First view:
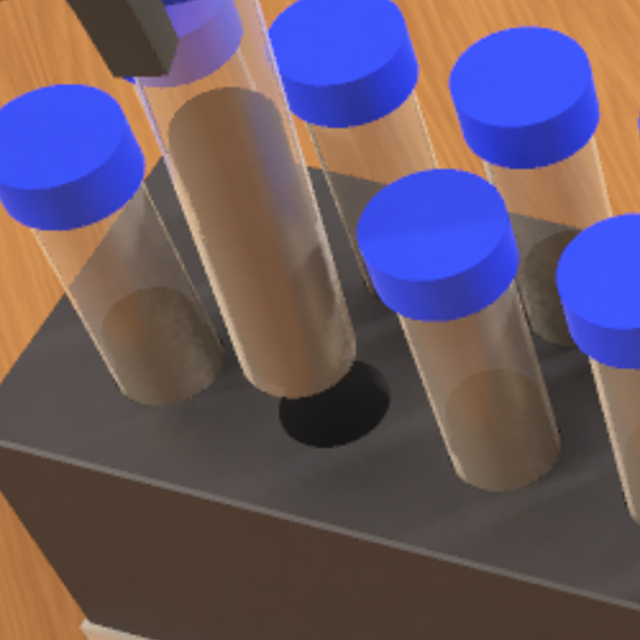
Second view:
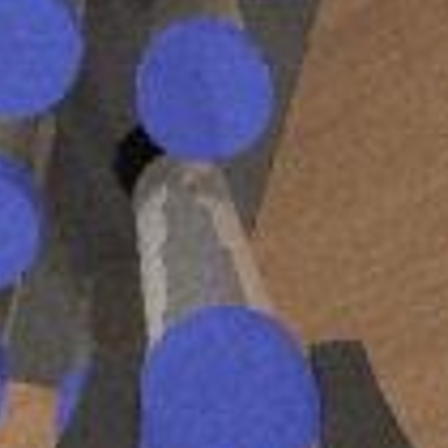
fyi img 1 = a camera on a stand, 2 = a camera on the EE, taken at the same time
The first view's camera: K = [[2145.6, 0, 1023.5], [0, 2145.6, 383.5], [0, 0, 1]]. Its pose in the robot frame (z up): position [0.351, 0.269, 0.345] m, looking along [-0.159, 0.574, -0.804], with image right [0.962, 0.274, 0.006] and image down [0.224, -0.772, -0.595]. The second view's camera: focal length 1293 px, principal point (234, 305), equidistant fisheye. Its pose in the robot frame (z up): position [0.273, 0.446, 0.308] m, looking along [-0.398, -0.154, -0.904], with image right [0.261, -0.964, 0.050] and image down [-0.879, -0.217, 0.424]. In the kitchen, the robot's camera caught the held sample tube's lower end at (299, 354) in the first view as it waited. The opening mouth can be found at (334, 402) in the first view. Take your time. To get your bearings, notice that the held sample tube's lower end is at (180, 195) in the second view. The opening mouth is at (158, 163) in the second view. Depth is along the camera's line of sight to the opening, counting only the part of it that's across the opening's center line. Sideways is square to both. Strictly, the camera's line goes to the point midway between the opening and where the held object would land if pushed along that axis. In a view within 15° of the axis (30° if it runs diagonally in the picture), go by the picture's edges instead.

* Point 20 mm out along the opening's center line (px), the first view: (300, 323)
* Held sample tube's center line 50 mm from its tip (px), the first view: (227, 136)
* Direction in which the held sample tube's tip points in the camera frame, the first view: [-0.10, 0.55, 0.83]
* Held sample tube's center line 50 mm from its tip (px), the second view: (202, 288)
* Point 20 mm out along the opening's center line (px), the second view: (157, 201)
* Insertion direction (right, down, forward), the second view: [-0.05, -0.42, 0.90]
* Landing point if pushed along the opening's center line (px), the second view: (179, 163)
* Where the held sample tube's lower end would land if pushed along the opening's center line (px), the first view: (330, 423)
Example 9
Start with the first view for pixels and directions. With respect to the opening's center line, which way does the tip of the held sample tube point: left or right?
Left
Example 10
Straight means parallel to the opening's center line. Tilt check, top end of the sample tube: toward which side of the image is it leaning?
Right
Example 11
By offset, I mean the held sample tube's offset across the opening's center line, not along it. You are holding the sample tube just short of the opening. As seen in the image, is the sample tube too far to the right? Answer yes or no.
No
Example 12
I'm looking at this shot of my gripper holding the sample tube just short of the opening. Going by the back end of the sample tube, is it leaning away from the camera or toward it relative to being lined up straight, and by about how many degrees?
Toward the camera, 5°
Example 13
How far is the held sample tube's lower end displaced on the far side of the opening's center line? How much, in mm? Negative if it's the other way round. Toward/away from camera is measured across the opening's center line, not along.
-3.5
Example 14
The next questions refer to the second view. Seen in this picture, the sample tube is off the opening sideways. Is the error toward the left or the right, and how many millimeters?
Toward the right, 4.0 mm
